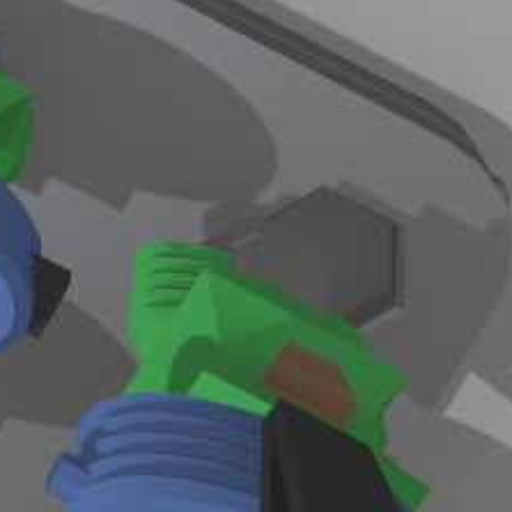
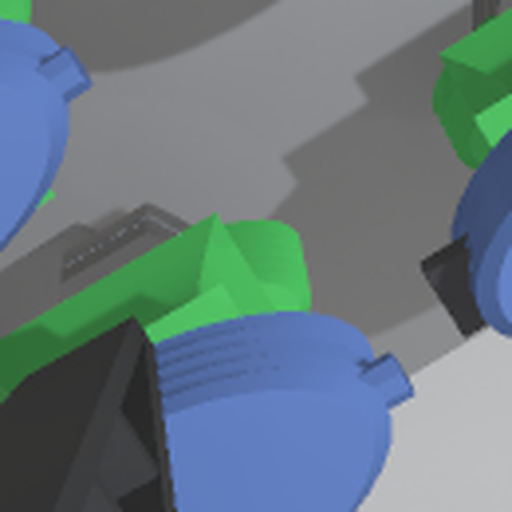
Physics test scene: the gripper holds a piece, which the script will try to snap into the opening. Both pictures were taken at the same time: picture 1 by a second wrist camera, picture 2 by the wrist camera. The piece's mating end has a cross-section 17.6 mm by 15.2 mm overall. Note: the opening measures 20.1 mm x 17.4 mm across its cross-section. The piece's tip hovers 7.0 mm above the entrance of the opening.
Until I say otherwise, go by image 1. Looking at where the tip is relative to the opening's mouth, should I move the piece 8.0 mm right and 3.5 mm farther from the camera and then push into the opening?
No. Swing the piece's tail end 2 degrees right and 3 degrees closer to the camera, pivoting on its tip. Then make that move, and guide it straight in.
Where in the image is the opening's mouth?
x=323, y=272
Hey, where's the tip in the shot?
x=254, y=281
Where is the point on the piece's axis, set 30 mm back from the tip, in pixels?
x=260, y=430
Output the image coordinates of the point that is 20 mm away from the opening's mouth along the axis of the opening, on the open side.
x=340, y=352
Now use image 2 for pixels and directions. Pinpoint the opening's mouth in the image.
x=85, y=332
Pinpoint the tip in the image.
x=150, y=293
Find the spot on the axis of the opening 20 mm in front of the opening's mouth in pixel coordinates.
x=86, y=416
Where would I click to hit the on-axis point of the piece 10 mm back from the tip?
x=150, y=328
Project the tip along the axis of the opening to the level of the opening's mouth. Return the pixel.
x=148, y=267
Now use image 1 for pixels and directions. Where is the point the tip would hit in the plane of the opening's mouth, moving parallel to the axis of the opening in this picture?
x=251, y=256
